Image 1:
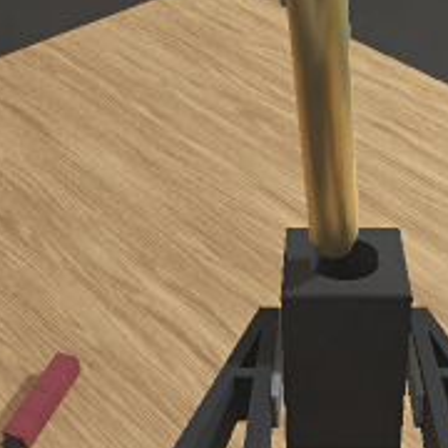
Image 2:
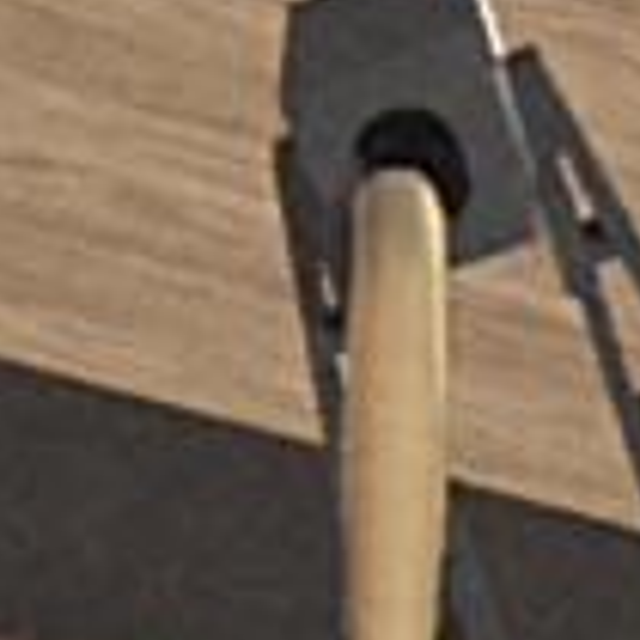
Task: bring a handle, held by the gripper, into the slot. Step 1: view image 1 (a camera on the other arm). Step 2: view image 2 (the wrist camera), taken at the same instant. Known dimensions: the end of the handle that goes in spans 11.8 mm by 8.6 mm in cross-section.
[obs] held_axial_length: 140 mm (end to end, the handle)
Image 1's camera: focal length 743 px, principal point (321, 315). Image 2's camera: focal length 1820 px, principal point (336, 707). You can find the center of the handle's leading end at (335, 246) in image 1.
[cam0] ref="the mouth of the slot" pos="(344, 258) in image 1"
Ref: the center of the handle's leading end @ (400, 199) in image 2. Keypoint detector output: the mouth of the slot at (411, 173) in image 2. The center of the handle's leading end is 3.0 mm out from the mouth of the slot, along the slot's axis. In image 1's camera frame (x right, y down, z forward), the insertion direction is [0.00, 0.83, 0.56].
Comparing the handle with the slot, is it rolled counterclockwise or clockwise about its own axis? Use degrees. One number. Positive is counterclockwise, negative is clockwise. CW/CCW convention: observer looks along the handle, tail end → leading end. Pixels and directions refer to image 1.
-2.7
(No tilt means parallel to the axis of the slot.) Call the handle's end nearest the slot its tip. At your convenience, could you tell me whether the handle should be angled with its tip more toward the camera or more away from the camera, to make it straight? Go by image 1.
Toward
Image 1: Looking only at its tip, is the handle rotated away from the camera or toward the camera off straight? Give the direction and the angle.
Away from the camera, 6.9°
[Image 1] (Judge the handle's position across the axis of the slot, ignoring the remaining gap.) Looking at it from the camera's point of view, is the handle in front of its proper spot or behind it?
front
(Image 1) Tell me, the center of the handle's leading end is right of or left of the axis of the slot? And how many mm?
left, 2 mm
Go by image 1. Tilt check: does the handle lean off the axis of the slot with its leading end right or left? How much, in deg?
right, 3.8 deg
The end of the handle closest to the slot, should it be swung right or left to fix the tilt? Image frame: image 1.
It should be swung left.
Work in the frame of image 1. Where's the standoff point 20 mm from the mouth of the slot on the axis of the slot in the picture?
(346, 154)
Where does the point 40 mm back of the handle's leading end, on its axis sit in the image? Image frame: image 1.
(319, 21)
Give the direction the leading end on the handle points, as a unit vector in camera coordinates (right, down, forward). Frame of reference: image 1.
[0.07, 0.76, 0.65]
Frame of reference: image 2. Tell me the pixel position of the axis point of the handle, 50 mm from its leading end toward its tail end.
(393, 480)
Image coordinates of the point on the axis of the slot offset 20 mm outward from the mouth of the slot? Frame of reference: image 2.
(415, 247)
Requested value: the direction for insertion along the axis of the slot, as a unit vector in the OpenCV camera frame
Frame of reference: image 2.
[0.01, -0.62, 0.79]
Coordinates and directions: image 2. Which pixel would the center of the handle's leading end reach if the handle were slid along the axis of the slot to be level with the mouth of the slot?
(400, 188)
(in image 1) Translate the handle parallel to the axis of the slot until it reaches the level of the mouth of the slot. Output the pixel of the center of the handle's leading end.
(334, 261)
